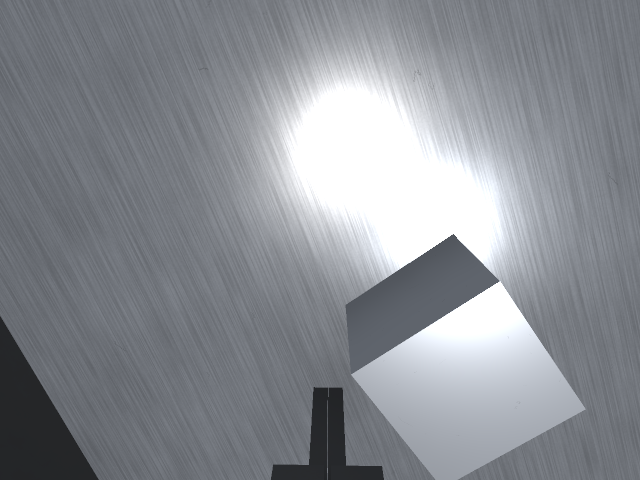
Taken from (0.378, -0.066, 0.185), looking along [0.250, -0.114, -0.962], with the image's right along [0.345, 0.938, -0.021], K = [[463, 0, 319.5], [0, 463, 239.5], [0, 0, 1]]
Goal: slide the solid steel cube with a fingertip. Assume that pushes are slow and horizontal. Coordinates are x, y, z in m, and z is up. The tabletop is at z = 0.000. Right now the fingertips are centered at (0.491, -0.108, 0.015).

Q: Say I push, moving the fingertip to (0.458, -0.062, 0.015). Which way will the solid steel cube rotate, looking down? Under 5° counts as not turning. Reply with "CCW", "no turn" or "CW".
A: CW

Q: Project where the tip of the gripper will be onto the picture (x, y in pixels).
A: (409, 304)

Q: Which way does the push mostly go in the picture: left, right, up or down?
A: up

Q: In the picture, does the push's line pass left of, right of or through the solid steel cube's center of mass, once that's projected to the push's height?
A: Left of it
